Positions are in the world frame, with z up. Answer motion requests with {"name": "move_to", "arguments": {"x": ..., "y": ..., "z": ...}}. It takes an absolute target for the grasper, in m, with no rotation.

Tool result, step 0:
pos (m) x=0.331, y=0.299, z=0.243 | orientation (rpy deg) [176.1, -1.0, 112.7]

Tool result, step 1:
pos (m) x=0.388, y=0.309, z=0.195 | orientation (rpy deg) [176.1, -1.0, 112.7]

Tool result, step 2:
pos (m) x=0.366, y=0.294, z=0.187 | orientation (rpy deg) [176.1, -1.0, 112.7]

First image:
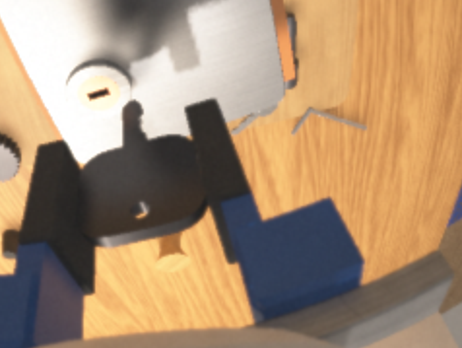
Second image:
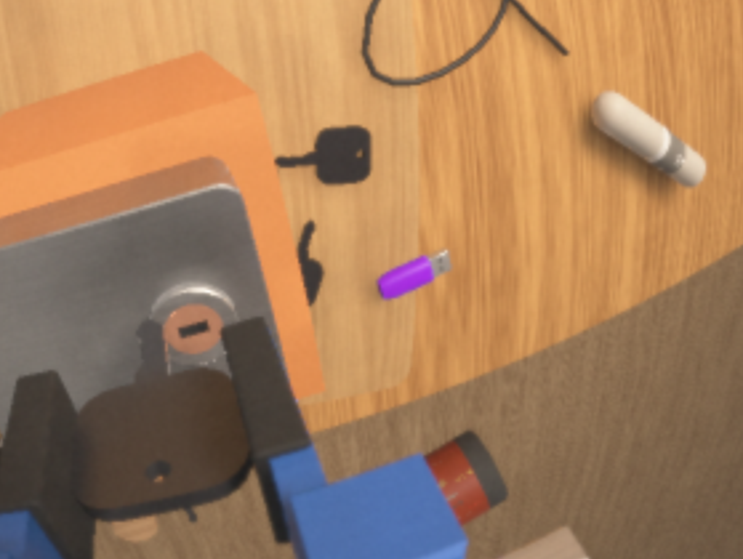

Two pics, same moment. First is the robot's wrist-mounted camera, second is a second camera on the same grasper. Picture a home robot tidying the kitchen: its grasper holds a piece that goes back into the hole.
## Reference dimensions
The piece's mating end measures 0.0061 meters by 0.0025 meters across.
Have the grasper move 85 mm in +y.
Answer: {"name": "move_to", "arguments": {"x": 0.366, "y": 0.379, "z": 0.187}}
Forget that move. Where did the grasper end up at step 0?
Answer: x=0.331, y=0.299, z=0.243
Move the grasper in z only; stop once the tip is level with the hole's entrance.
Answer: {"name": "move_to", "arguments": {"x": 0.366, "y": 0.294, "z": 0.185}}
